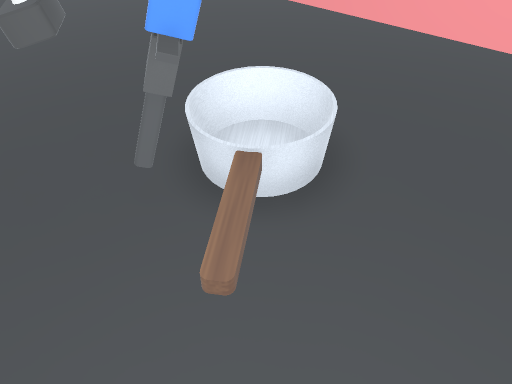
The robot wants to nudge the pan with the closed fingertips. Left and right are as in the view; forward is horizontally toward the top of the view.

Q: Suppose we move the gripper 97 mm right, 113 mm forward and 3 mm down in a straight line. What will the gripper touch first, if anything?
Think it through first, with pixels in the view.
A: Path of the gripper's tip: (143, 159) to (258, 91)
Height above the table: 38 mm to 35 mm
After 33 mm, a finger hits the pan at (187, 115).
Answer: The pan
